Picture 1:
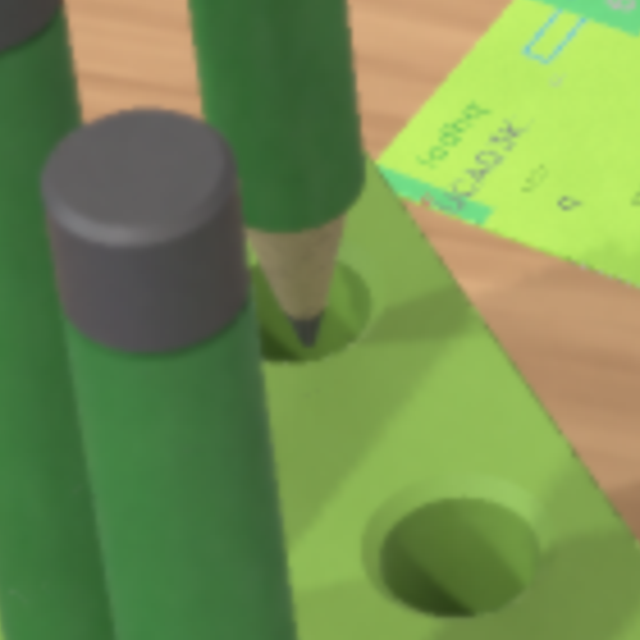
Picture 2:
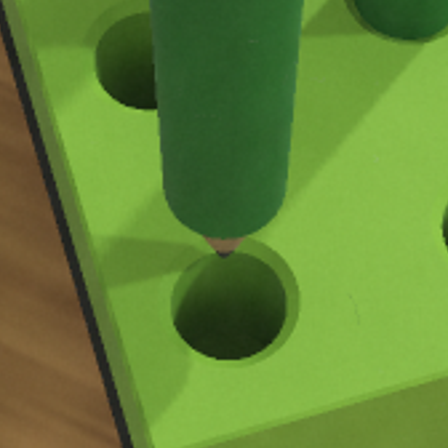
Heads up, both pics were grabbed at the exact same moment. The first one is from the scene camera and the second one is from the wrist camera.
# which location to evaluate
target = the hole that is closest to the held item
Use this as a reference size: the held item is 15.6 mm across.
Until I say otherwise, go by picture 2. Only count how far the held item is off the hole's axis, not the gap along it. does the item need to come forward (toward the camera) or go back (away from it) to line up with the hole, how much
forward, 7 mm

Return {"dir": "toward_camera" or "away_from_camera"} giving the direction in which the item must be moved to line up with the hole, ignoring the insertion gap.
{"dir": "toward_camera"}

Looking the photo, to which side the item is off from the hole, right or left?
Left

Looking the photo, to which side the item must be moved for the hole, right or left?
Right
